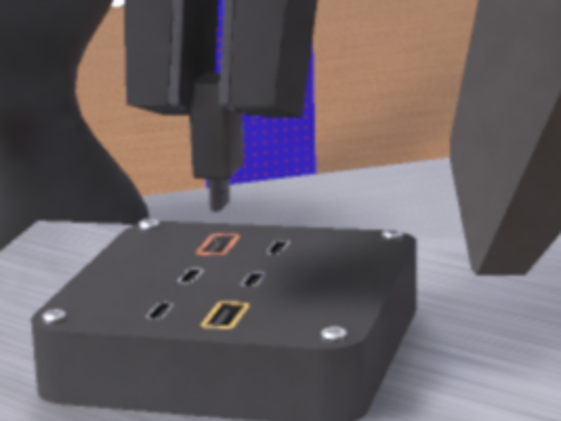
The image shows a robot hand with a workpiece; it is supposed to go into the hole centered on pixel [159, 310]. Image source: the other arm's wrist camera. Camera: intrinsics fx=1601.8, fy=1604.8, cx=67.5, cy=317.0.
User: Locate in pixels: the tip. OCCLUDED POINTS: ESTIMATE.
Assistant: [220, 206]

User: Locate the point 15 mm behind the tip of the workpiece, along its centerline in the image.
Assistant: [216, 131]

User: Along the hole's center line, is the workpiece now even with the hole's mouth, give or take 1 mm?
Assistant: no

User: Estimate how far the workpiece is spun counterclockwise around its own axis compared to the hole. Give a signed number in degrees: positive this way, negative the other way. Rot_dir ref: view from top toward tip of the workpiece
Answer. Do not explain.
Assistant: 0

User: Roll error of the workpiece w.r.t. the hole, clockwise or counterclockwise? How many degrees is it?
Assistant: 0°

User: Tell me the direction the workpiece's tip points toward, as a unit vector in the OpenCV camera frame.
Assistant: [0.07, 0.93, 0.35]

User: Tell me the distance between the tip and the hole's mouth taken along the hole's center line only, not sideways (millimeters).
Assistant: 19

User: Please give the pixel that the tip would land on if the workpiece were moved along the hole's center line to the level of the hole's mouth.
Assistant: [224, 297]

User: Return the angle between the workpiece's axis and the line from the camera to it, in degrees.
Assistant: 73

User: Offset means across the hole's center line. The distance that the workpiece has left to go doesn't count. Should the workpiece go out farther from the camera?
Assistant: No

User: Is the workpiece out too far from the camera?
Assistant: Yes

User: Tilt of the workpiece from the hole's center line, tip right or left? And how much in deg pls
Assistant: 0°

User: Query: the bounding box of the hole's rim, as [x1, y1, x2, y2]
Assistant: [148, 303, 171, 318]

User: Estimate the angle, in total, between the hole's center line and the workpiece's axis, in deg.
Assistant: 0

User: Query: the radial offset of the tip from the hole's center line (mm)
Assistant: 14
